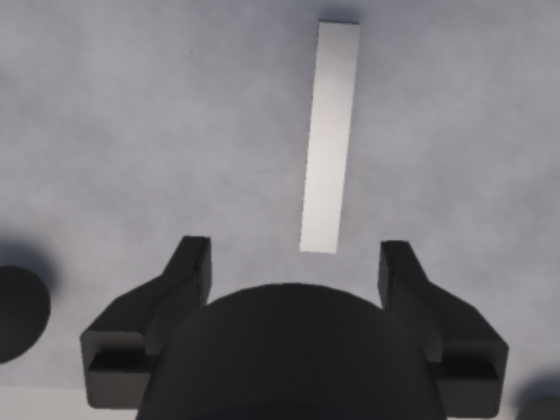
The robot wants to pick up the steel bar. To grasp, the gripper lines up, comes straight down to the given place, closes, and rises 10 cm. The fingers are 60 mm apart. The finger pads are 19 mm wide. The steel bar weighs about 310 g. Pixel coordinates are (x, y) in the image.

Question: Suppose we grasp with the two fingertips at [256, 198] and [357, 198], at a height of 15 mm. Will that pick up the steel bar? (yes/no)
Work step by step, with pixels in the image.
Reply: Way in: clear.
Between the pads: nothing. They close 3 mm short of it.
Answer: no
